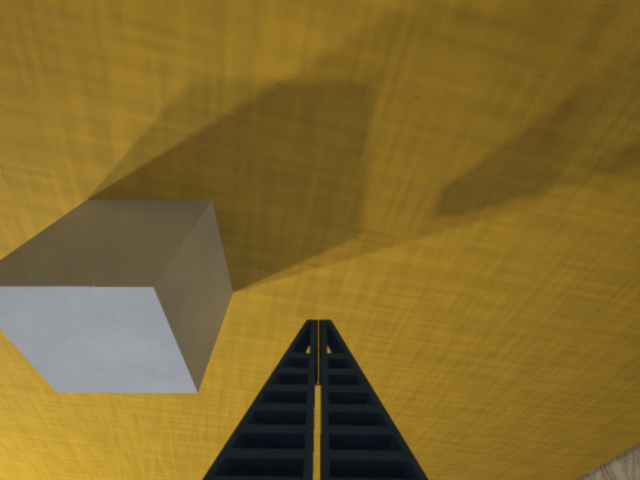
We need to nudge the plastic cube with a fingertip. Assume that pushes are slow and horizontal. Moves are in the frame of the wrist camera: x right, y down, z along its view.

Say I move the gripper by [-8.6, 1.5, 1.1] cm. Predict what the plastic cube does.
It slides, and turns clockwise by about 40° (seen from above).

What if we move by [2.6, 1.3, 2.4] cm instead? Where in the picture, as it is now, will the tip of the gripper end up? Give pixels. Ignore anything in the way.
[371, 341]

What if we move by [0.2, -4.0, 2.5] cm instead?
[323, 236]
